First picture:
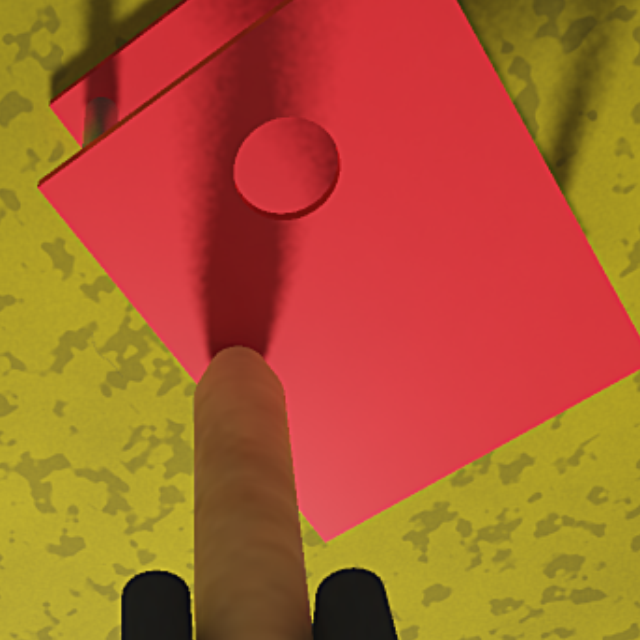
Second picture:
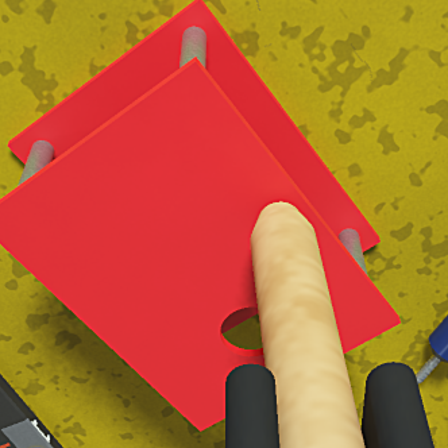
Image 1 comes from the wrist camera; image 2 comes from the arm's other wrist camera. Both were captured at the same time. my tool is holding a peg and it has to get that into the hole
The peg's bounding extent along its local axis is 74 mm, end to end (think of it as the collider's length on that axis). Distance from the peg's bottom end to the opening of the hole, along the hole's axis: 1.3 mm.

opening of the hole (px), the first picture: [287, 170]
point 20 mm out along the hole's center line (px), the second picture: [254, 396]
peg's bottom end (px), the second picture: [279, 220]
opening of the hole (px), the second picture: [251, 332]
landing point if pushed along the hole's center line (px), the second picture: [279, 217]

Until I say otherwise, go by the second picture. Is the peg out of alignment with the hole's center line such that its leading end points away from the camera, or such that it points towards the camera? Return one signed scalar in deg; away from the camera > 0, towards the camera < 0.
0
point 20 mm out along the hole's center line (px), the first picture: [306, 236]

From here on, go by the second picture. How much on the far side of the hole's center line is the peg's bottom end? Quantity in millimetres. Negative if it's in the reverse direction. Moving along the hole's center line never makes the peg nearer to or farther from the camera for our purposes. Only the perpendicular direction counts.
-28

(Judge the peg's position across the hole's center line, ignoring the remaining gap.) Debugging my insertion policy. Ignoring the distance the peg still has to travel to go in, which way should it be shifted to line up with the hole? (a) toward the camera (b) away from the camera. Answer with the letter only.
b

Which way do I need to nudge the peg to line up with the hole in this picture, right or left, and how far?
Left, 7 mm

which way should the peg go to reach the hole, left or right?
left
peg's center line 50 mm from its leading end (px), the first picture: [252, 611]

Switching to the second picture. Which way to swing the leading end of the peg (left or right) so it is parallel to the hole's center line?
right
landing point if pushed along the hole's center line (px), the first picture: [236, 367]
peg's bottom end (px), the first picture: [237, 372]
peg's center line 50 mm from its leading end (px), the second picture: [311, 399]

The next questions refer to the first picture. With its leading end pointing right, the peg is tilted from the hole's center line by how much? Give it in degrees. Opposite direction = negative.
3

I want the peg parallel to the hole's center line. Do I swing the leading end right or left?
left
